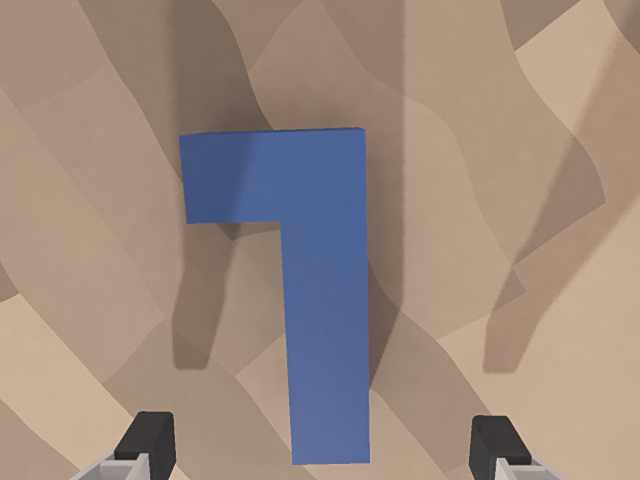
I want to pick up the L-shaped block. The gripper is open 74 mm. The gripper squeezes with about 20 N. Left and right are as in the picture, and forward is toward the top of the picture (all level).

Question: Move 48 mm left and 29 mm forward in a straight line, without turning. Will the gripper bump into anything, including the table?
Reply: Yes
